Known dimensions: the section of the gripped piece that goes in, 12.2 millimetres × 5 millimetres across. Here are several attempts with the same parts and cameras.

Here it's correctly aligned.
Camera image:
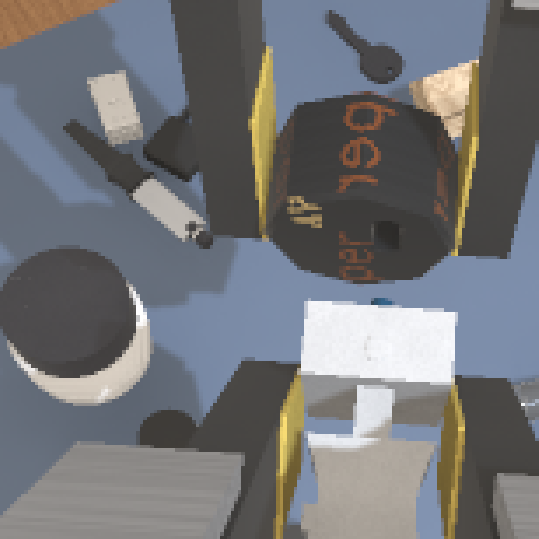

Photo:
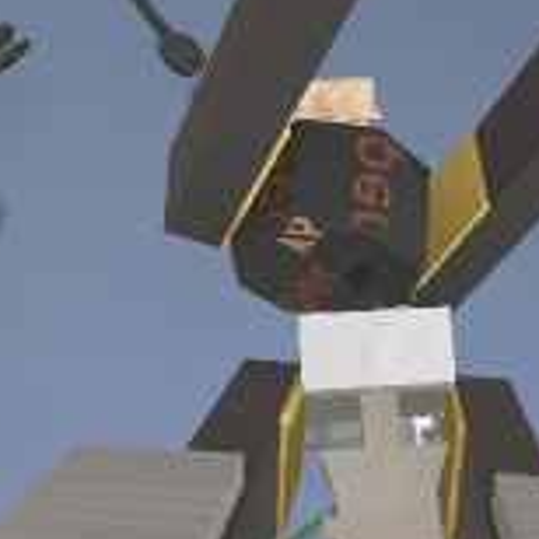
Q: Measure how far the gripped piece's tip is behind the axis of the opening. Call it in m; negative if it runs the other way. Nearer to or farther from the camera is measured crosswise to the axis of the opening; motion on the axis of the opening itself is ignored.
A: 0.0011
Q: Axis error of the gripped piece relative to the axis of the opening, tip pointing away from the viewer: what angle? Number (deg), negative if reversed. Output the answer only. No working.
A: -7
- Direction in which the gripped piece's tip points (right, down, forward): [-0.07, -0.97, 0.21]
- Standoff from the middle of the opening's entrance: 0.0065 m

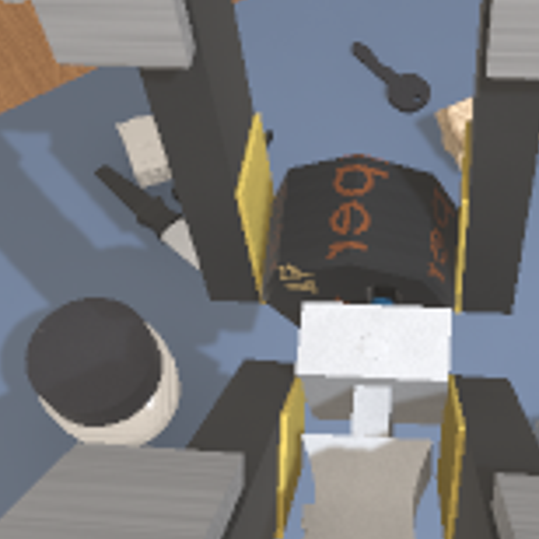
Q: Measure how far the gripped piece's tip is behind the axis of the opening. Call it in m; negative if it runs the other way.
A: -0.0001
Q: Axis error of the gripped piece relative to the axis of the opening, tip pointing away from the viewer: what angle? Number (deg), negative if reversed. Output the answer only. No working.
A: 0
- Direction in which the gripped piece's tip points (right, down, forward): [0.07, -0.95, 0.30]
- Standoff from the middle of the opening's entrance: 0.0023 m

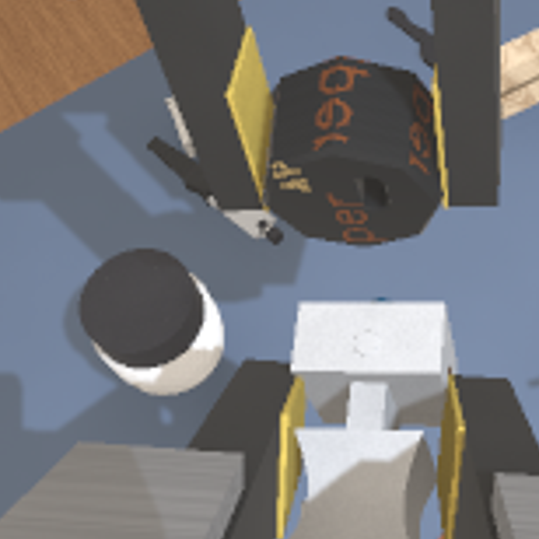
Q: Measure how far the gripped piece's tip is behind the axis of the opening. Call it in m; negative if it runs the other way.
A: -0.0030
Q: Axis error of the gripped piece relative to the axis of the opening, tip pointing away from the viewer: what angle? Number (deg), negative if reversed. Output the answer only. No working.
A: 3
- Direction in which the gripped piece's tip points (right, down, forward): [0.08, -0.93, 0.35]
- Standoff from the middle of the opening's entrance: 0.0294 m
